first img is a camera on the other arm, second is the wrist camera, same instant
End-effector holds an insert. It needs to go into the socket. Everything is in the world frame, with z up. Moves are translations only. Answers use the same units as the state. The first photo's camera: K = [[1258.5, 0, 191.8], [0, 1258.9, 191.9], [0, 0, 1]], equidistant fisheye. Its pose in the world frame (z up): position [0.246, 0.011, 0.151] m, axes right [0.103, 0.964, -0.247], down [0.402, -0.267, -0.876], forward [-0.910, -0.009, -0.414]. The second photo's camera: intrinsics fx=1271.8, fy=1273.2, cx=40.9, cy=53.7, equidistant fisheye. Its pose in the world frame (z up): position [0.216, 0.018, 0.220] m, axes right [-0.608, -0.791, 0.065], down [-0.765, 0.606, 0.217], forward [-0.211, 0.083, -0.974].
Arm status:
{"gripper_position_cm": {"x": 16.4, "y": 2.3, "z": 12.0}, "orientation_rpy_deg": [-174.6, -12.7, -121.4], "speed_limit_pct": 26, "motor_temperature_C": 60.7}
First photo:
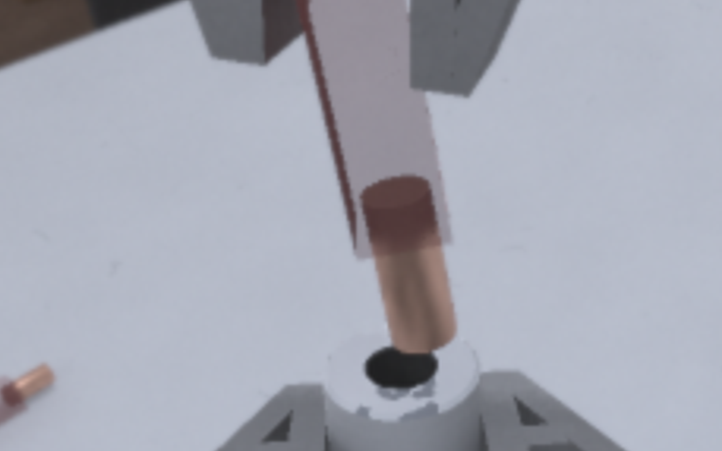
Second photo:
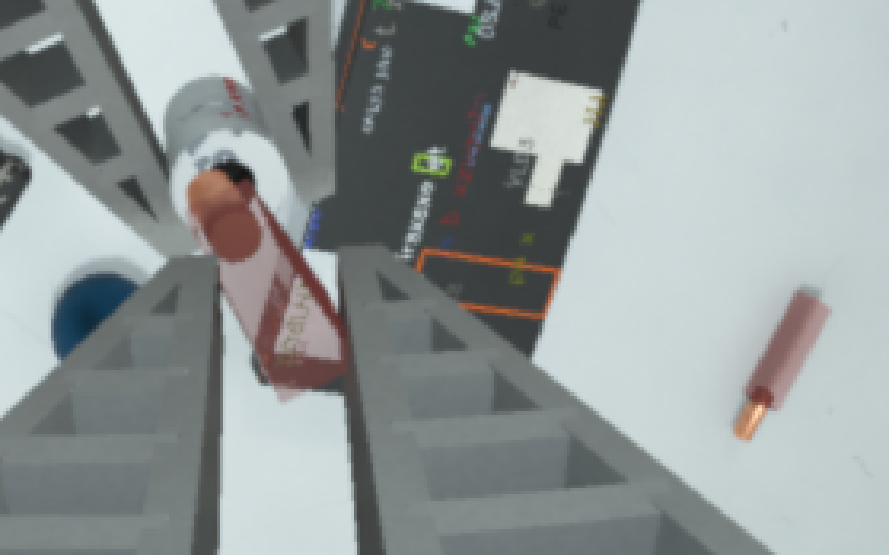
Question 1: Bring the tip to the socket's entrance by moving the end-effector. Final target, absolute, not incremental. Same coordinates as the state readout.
{"x": 16.2, "y": 2.1, "z": 11.6}
